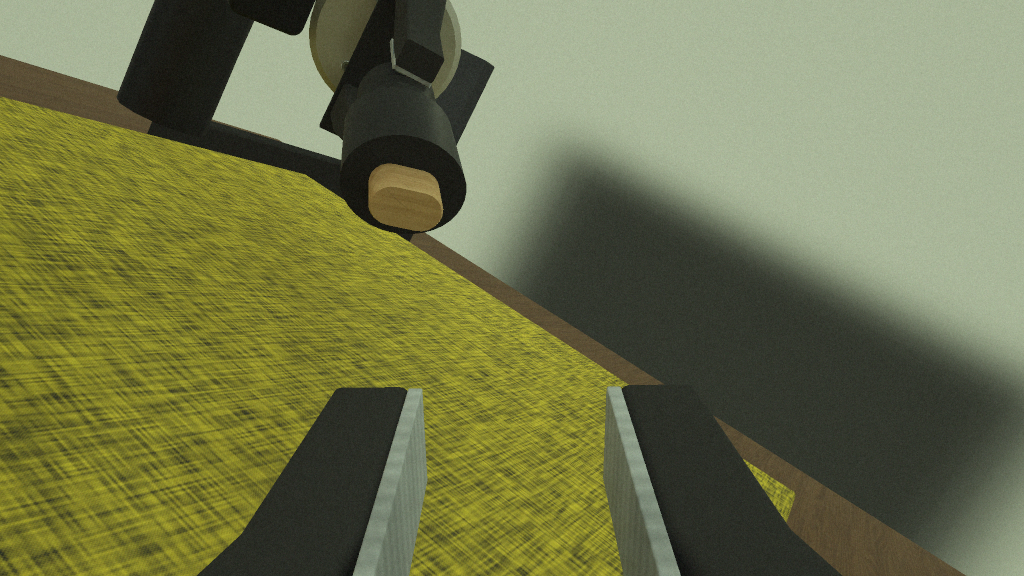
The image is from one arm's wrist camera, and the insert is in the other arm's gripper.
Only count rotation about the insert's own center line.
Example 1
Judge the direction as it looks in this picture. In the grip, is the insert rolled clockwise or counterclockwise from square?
counterclockwise
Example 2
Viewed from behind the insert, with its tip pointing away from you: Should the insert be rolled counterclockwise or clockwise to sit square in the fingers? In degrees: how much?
counterclockwise, 12.7°
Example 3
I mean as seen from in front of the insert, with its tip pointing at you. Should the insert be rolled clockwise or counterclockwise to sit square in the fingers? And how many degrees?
clockwise, 12.7°
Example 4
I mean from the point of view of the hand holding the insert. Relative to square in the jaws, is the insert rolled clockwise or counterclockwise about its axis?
clockwise
